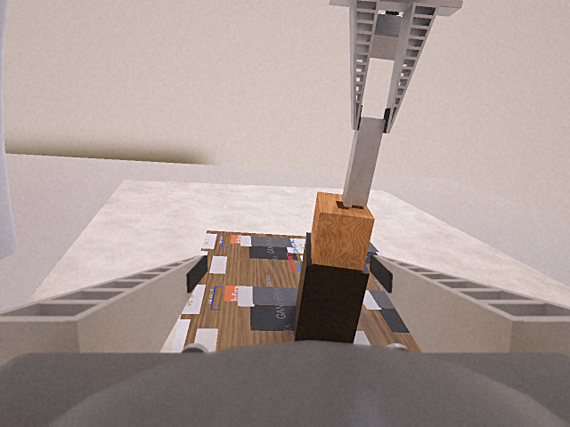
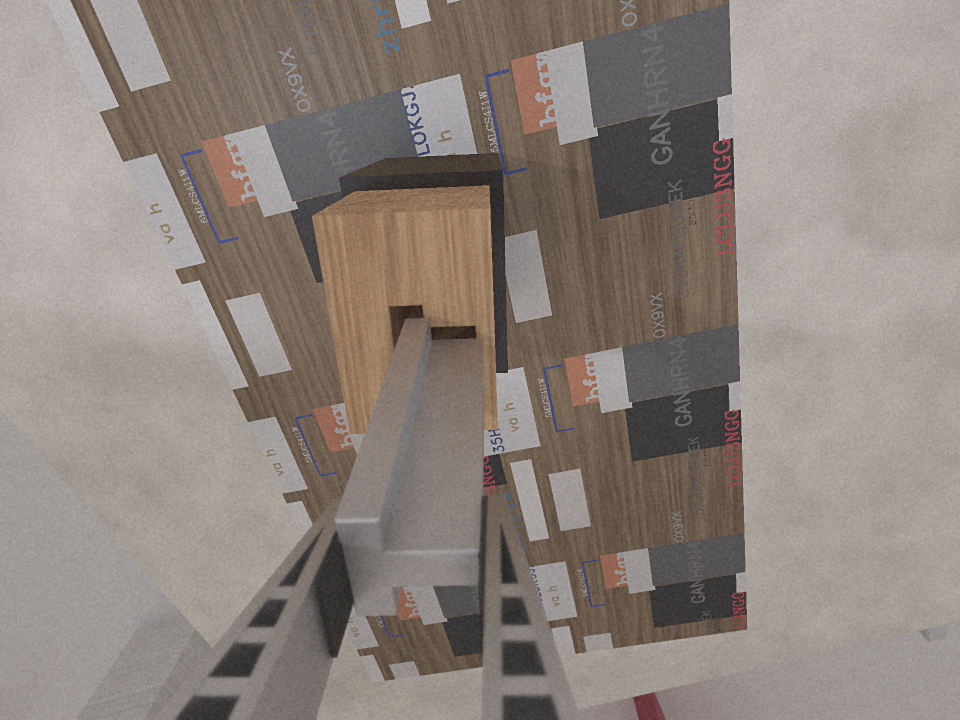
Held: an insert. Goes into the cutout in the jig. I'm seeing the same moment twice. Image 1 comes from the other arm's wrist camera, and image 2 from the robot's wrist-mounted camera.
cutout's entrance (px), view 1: x=349, y=205
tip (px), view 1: x=354, y=204
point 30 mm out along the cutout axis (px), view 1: x=355, y=177
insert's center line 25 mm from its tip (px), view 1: x=359, y=180
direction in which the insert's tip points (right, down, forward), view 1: [-0.11, 0.92, 0.37]
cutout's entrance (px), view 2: x=434, y=344
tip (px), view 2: x=446, y=351
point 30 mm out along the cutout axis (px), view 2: x=424, y=389
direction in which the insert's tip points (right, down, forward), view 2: [0.01, -0.46, 0.89]
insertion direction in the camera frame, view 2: [0.01, -0.42, 0.91]
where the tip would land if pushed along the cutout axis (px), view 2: x=447, y=348
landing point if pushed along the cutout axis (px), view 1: x=353, y=206

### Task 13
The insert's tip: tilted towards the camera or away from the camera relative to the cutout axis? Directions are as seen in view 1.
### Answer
away

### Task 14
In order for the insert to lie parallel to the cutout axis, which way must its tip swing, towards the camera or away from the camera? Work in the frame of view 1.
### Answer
towards

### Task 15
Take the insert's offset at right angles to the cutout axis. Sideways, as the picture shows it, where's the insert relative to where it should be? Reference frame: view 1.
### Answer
Too far right

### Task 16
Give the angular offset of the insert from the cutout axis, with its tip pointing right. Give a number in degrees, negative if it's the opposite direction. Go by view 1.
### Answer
0

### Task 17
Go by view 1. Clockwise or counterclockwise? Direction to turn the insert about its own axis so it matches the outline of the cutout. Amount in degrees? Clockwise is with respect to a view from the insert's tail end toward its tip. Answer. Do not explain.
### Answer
0 deg
